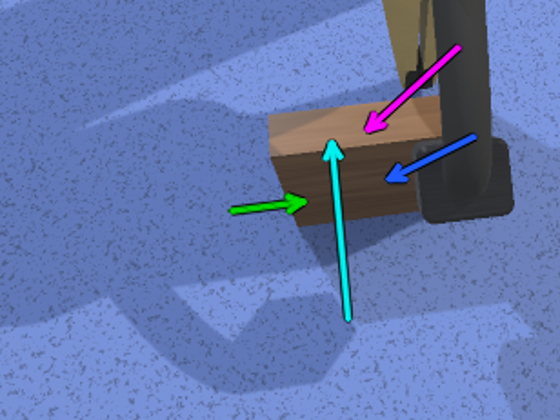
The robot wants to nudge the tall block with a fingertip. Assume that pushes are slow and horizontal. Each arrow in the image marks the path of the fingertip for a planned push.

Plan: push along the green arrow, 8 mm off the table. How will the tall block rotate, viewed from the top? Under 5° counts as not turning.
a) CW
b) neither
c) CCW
b
